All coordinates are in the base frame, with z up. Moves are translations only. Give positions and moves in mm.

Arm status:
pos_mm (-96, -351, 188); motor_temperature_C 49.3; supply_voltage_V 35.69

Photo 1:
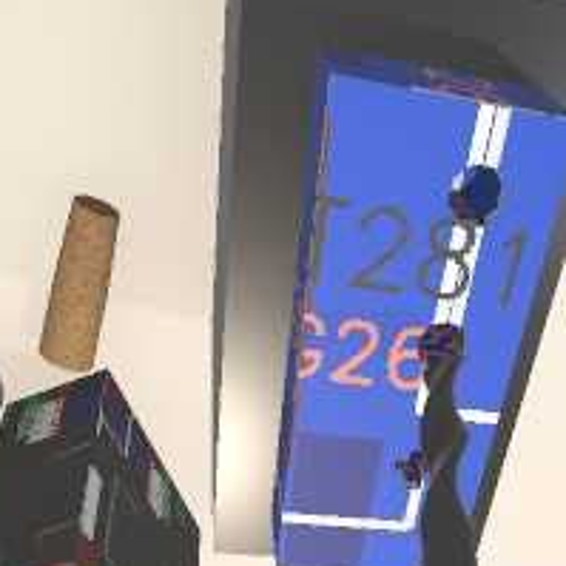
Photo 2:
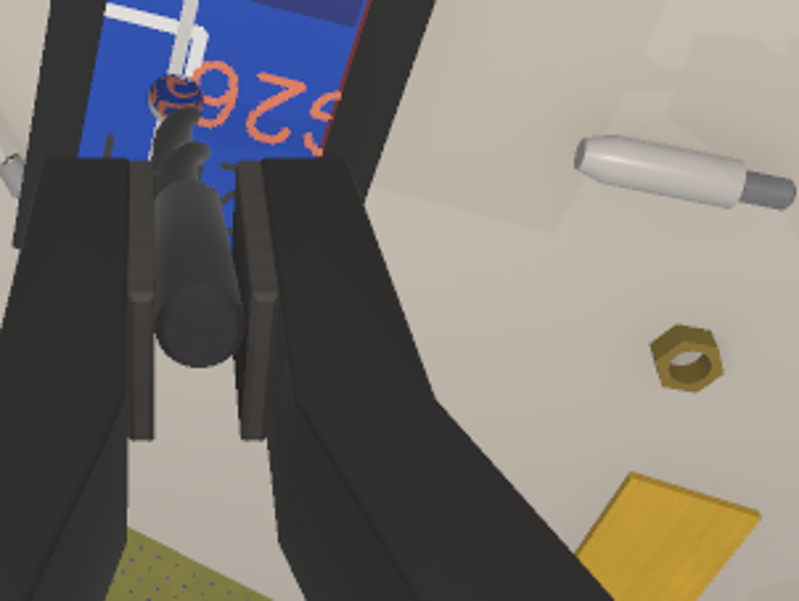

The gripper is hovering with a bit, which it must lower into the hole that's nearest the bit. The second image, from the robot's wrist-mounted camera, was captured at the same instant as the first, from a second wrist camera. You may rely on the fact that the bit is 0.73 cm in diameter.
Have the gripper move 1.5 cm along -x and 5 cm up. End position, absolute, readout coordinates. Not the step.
(-111, -351, 238)

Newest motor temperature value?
49.3 C

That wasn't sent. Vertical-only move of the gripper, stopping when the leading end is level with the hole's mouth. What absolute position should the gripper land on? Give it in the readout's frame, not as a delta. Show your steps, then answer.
Now at (-96, -351, 188)
Move by (0, 0, -7)
x: -96 + 0 = -96
y: -351 + 0 = -351
z: 188 - 7 = 181
So: (-96, -351, 181)
